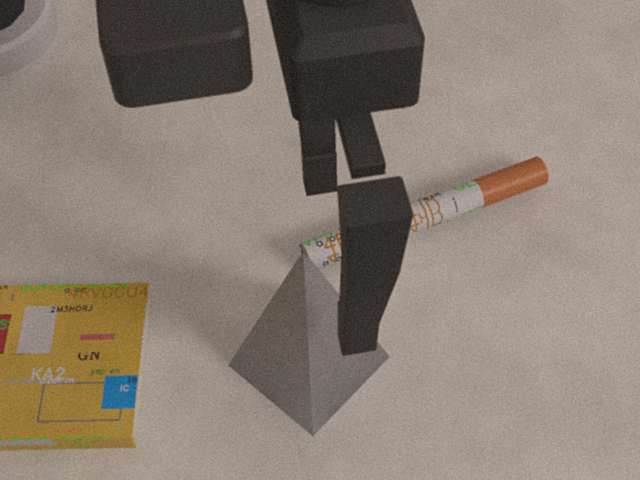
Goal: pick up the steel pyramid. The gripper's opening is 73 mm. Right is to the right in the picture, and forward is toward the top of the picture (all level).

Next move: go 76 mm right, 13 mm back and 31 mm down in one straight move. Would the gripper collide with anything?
No.
